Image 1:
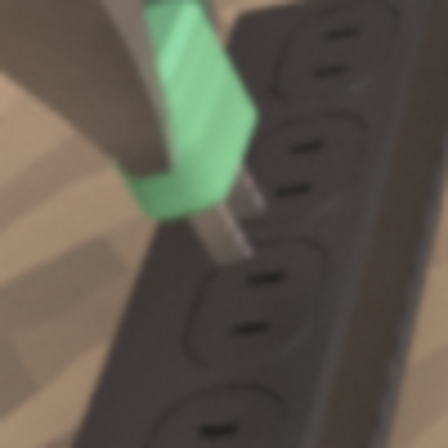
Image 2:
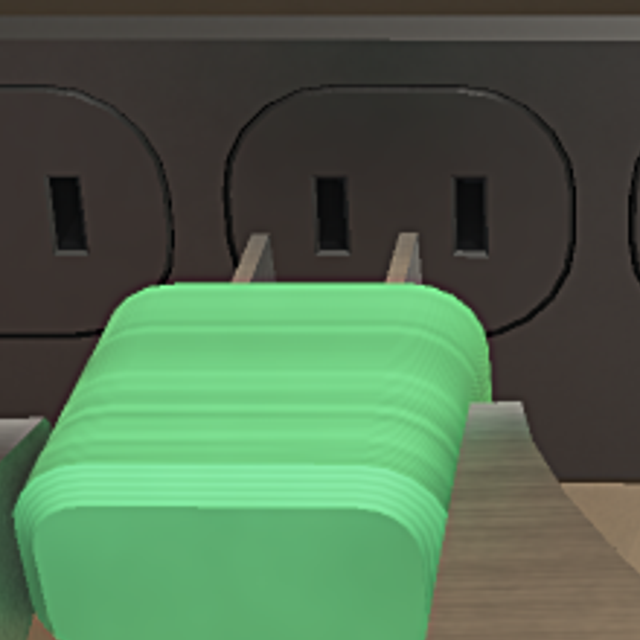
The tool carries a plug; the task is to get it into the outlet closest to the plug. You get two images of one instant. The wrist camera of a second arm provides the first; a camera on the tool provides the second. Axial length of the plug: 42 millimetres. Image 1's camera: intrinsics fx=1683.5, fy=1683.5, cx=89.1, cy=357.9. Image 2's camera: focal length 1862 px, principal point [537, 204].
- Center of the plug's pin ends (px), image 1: [242, 238]
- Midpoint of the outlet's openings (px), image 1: [256, 301]
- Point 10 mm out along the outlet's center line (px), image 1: [235, 262]
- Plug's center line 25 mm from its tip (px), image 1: [180, 128]
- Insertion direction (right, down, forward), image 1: [0.43, 0.68, 0.59]
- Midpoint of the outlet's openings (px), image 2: [400, 216]
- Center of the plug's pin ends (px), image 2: [338, 263]
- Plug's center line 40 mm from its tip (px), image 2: [237, 567]
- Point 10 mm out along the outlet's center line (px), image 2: [391, 266]
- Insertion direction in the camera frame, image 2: [0.01, -0.42, 0.91]
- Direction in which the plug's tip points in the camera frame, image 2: [0.08, -0.48, 0.87]
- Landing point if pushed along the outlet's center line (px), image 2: [352, 206]
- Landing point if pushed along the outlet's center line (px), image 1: [266, 284]

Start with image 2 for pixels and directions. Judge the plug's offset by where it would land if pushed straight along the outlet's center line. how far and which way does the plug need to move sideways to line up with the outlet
4.4 mm right

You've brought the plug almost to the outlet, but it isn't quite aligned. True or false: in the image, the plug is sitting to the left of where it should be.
True

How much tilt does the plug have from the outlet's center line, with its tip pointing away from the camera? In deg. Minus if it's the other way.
-4

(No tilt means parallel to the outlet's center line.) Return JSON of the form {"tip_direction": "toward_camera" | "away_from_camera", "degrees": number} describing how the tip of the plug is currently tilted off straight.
{"tip_direction": "toward_camera", "degrees": 4}

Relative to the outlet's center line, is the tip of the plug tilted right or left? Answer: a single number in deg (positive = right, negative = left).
3

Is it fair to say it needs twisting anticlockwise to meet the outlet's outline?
No

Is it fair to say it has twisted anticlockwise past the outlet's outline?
Yes

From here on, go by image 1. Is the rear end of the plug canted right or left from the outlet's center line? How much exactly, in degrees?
Left, 1°

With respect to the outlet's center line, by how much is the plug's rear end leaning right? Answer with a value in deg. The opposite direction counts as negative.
-1

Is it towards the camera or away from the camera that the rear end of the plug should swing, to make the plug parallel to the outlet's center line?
Towards

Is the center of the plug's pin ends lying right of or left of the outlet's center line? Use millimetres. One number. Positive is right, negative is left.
3.2

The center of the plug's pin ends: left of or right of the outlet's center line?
Right
